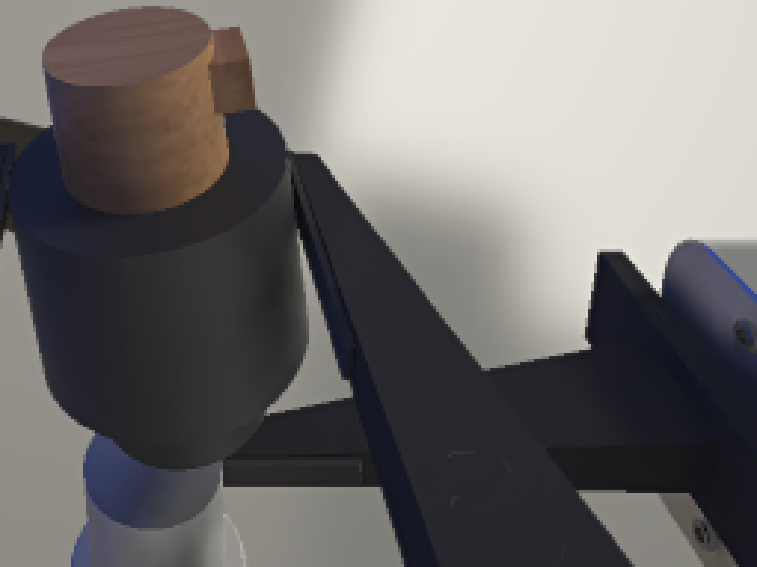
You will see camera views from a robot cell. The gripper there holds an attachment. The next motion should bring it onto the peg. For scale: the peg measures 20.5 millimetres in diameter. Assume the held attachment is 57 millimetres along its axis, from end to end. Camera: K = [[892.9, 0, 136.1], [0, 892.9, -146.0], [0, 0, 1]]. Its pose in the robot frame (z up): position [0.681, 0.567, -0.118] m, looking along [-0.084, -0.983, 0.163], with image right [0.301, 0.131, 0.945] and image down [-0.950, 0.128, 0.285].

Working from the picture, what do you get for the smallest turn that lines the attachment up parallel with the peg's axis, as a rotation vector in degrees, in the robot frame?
[1, -6, 0]

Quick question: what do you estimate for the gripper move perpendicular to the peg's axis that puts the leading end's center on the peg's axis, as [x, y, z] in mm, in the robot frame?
[-2.1, 1.0, -5.1]

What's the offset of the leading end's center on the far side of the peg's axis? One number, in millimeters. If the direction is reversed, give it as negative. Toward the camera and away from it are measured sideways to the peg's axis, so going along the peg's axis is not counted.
1.7

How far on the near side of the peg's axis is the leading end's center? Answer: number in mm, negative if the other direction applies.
-1.7

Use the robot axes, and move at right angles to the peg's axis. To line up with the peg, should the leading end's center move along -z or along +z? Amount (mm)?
5.1 mm -z

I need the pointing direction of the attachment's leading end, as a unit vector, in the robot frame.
[-0.89, -0.09, 0.45]

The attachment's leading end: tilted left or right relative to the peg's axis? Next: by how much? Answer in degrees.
6° right
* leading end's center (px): (184, 394)
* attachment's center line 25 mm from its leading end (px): (160, 249)
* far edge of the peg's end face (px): (150, 405)
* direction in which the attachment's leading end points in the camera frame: [0.15, 0.96, 0.24]
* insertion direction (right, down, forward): [0.05, 0.97, 0.24]
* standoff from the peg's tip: 10.2 mm
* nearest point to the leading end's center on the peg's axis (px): (149, 406)
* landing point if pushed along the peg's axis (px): (187, 451)
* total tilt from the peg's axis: 6°
